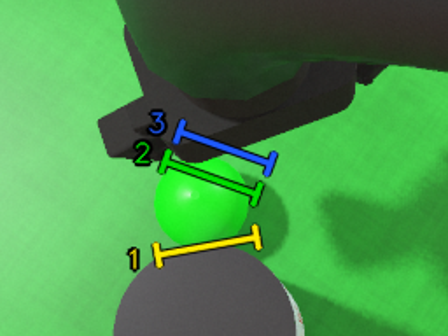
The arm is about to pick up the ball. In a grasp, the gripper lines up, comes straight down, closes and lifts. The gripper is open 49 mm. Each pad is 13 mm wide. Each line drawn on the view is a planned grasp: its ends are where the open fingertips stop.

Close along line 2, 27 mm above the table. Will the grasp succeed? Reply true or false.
true
